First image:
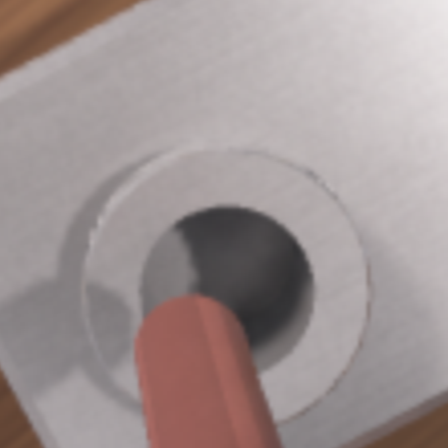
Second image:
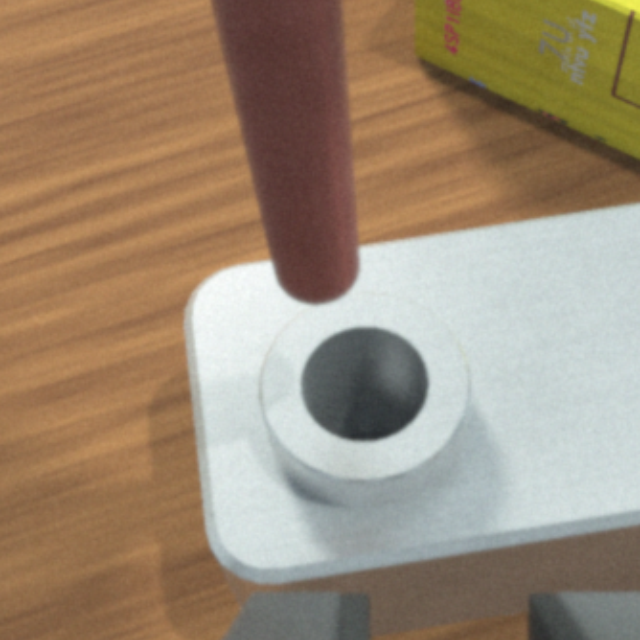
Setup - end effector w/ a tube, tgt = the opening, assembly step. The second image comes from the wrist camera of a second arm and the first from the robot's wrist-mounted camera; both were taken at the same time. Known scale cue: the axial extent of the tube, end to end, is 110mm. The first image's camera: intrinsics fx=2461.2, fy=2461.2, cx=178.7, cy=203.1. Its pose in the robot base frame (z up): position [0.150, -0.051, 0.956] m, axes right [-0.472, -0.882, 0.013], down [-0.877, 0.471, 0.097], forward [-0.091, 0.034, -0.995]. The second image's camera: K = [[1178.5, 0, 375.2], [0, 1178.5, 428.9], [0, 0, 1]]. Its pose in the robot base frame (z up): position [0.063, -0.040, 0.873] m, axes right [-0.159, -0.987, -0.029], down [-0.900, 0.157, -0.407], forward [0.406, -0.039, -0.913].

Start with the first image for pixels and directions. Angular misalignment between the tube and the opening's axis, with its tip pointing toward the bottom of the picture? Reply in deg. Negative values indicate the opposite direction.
-6
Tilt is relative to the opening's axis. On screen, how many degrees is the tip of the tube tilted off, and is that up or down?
6°, up
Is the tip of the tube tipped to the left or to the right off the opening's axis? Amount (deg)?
left, 3°
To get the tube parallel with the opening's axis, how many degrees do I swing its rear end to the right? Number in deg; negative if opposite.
-3
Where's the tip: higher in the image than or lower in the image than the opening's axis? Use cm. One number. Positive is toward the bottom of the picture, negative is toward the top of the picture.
0.1
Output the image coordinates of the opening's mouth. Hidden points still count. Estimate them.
(227,293)
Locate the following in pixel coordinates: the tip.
(190,350)
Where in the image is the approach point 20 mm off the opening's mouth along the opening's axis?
(235,328)
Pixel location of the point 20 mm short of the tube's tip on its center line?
(209,426)
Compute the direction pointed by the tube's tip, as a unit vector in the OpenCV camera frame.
[-0.06, -0.19, 0.98]
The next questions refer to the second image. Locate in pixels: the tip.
(316,265)
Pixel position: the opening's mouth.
(364,382)
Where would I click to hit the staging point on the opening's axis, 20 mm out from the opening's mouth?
(357,293)
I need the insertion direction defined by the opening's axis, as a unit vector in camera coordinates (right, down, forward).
[0.03, 0.41, 0.91]
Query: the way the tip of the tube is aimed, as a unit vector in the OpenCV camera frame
[0.02, 0.31, 0.95]
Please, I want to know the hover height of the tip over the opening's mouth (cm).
2.5 cm
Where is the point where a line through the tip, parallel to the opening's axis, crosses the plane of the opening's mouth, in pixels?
(332,381)
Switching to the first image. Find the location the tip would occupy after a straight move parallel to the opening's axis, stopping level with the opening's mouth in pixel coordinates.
(185,303)
